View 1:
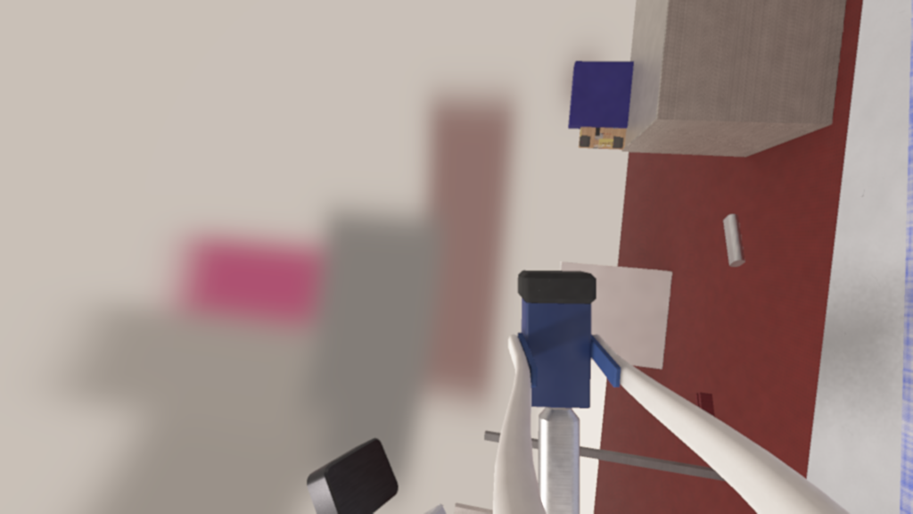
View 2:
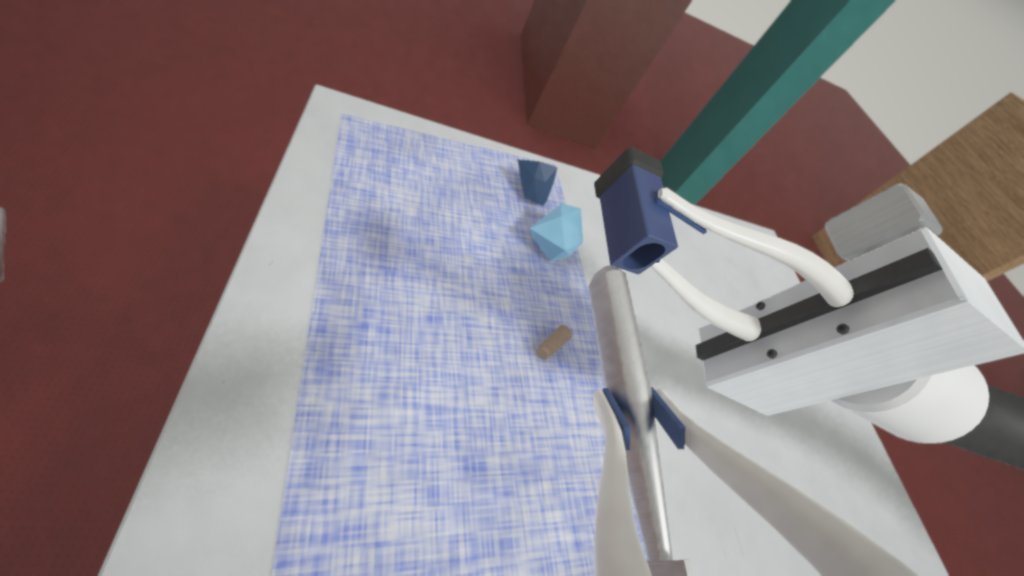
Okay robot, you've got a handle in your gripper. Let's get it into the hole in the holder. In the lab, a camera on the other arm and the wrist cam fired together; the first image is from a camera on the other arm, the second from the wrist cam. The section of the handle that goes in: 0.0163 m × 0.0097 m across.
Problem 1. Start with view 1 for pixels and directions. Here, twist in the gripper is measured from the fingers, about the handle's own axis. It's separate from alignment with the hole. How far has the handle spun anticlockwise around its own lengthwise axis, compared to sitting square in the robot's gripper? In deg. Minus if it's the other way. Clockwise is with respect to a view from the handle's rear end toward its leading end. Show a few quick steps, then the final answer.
Across its leading end, its midline runs from (546, 406) to (571, 407)
Square in the fingers, that would run from (547, 404) to (570, 409)
So it's rolled about 29° clockwise
=> -29
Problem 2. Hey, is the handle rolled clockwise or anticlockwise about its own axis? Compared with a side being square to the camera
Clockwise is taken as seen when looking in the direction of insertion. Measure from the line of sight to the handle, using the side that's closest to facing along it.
clockwise
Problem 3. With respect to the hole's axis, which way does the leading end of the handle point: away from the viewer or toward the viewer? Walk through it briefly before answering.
Leading end at (558, 407)
30 mm back along its center line: (558, 483)
If it were straight, that would be at (558, 481)
The difference has a component of 2.1 px toward the viewer
At about 1.41 px/mm, that's 2.1 / 1.41 = 1.5 mm
Its rear end leans asin(1.5 / 30) = 3° that way, so its leading end points away from the viewer
=> away
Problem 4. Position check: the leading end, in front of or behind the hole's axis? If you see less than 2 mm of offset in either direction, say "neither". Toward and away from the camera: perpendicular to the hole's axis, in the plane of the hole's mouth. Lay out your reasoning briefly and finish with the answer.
View 1: leading end at (558, 407), hole at (553, 399)
View 2: leading end at (605, 272), hole at (643, 256)
Let g be the gap along the axis, d the offset away from view 1's camera, and s the offset to the right in view 1
s ≈ 1.9 mm
In view 1 it looks 2.7 mm out along the axis: 0.94 g - 0.35 d = 2.7
In view 2 it looks -14.5 mm across the axis (right is positive): -0.79 d - 0.61 s = -14.5
Solving: g = 9.2 mm, d = 16.9 mm
=> behind
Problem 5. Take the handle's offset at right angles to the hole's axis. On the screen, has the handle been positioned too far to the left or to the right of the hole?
It has been positioned too far to the right.
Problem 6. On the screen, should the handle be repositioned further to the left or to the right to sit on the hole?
It should be repositioned further to the left.
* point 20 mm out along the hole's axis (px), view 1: (553, 454)
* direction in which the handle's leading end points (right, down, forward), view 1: [0.01, -1.00, 0.04]
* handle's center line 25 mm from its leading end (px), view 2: (617, 334)
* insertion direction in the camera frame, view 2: [-0.01, -0.85, 0.53]
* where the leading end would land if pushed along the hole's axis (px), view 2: (602, 252)
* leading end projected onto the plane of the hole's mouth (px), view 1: (559, 384)
